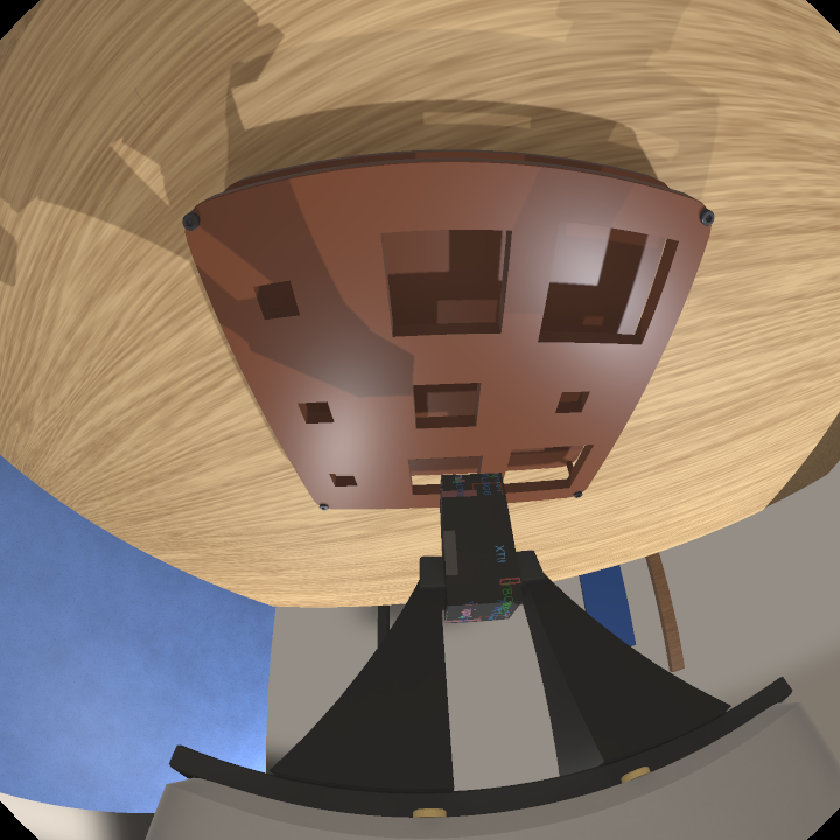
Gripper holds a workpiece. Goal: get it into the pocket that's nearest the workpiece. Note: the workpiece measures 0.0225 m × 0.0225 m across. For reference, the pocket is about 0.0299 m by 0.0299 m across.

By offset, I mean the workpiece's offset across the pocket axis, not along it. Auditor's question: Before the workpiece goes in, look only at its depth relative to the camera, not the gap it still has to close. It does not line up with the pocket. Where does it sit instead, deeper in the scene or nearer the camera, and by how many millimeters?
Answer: Deeper in the scene, 1 mm
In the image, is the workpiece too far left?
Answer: No
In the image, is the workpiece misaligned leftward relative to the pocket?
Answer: No
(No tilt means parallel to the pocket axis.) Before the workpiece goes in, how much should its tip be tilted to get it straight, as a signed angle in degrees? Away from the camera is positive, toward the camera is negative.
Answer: -6°
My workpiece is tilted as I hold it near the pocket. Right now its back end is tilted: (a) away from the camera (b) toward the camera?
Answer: b
